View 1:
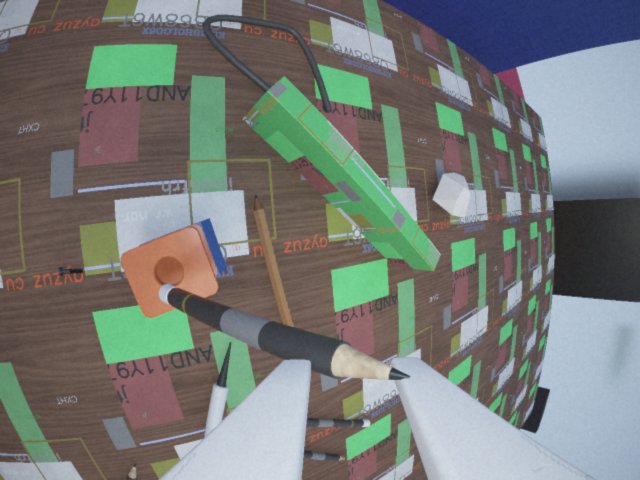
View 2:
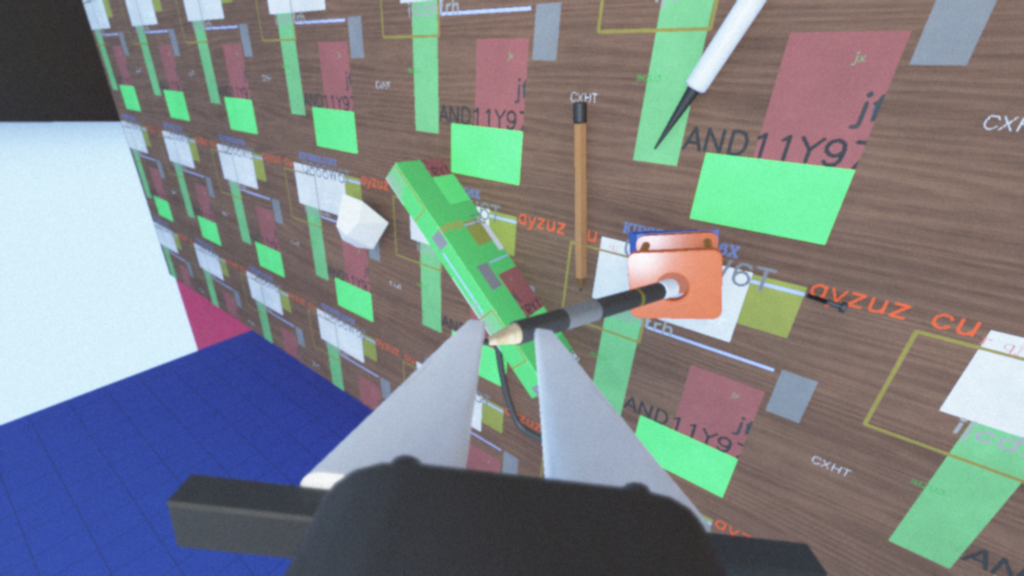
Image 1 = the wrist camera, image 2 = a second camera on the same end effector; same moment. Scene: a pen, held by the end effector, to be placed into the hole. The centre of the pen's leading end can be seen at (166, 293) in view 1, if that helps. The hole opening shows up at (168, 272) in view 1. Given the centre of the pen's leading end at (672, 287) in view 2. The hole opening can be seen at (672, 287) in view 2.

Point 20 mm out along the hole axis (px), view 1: (161, 281)
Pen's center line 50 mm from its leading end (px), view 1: (225, 319)
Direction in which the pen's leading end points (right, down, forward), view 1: [-0.80, -0.02, 0.60]
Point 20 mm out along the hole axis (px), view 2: (670, 301)
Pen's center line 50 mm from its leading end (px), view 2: (600, 308)
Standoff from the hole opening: 17 mm
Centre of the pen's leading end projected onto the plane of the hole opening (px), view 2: (673, 276)
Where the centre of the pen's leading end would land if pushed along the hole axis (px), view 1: (171, 284)
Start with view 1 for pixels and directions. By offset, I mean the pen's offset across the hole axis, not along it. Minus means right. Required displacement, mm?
1 mm
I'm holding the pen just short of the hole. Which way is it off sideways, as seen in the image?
Right.
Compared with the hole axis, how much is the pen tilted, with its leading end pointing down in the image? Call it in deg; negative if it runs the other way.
2
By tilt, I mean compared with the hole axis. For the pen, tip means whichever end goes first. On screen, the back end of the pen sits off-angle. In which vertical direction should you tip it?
Down
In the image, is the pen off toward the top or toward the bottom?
Bottom
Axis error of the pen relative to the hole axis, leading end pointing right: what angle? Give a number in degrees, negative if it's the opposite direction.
-30
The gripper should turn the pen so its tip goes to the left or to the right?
So the tip goes to the right.
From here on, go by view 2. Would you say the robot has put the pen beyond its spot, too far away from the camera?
No
